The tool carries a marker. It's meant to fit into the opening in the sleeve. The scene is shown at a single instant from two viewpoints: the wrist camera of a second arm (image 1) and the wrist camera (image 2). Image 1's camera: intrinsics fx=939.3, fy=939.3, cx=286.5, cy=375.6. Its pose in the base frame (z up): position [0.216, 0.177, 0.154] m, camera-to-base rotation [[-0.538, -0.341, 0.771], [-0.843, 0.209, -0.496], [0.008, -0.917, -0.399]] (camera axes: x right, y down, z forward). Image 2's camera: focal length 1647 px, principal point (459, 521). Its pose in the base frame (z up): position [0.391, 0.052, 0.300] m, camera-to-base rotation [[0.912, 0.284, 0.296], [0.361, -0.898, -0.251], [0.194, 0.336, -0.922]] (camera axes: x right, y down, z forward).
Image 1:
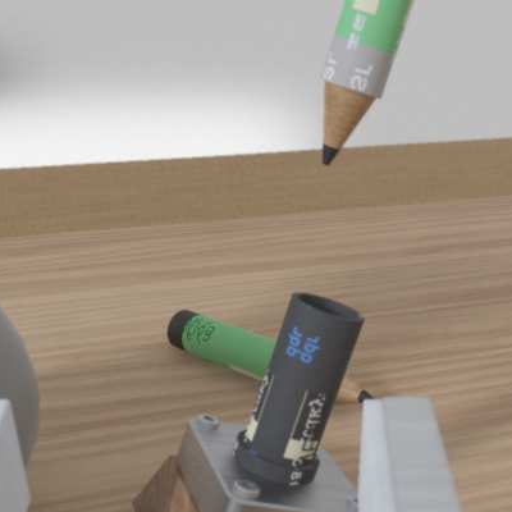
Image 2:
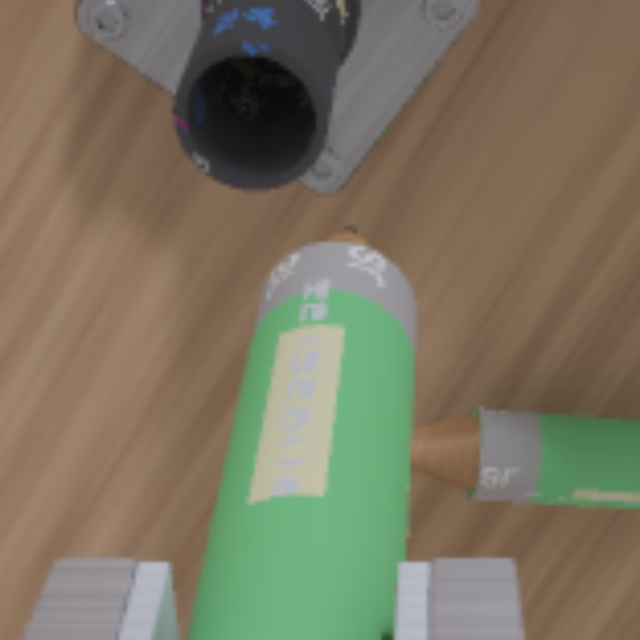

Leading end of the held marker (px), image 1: (325, 164)
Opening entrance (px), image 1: (328, 306)
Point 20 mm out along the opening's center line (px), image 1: (352, 237)
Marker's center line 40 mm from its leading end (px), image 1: (374, 15)
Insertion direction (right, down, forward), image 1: [-0.31, 0.91, 0.28]
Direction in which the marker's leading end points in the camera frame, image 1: [-0.31, 0.91, 0.29]
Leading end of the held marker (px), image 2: (348, 233)
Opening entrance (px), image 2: (251, 118)
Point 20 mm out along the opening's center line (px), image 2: (234, 178)
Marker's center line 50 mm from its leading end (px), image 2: (319, 457)
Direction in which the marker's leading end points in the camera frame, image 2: [0.00, -0.57, 0.82]
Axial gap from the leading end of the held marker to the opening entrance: 35.4 mm
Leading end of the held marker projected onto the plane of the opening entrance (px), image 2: (363, 121)
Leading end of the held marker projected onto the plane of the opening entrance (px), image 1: (285, 286)

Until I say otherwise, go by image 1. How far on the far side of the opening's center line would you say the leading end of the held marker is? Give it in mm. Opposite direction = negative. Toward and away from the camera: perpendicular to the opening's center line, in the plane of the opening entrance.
+7.5

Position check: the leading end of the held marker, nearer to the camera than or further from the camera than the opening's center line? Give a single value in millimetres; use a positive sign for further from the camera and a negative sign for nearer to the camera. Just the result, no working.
+7.5
